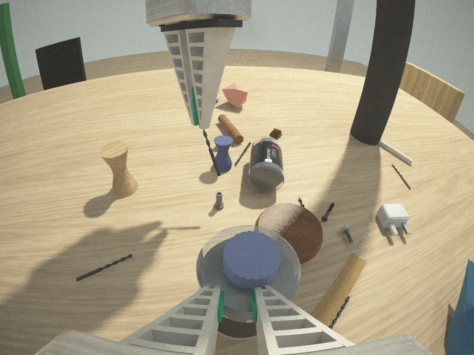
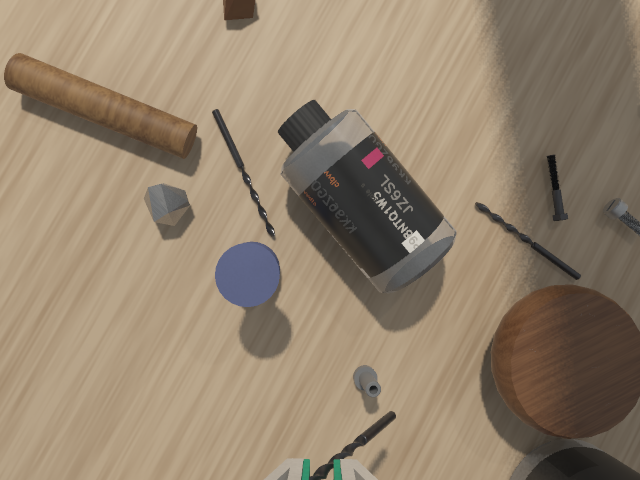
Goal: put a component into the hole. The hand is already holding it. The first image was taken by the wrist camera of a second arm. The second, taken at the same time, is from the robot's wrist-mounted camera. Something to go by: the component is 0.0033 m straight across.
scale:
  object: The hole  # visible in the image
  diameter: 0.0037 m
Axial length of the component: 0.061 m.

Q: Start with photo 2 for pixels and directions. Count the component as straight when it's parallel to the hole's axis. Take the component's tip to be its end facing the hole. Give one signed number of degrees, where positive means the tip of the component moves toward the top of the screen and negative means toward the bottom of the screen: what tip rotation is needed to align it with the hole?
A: 1.7

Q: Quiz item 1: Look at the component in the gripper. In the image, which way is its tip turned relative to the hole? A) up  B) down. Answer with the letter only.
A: B

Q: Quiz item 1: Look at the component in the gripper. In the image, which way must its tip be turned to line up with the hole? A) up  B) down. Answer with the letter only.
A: A

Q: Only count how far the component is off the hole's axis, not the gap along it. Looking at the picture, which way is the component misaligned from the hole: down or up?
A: Down

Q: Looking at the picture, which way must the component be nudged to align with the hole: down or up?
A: Up

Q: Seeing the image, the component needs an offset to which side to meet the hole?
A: The left

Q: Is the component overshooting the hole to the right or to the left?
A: right

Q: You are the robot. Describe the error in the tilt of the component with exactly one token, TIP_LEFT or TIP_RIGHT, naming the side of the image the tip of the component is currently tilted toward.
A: TIP_RIGHT

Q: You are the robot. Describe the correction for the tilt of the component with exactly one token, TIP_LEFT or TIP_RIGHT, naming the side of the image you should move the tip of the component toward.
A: TIP_LEFT
